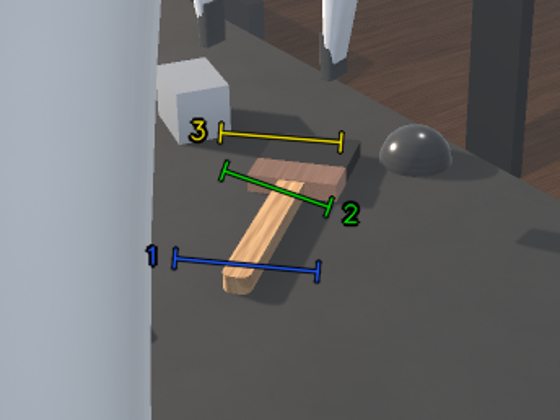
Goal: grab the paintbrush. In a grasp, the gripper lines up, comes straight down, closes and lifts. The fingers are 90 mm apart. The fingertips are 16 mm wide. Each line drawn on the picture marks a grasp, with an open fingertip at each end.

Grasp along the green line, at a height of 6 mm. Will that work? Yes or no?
Yes
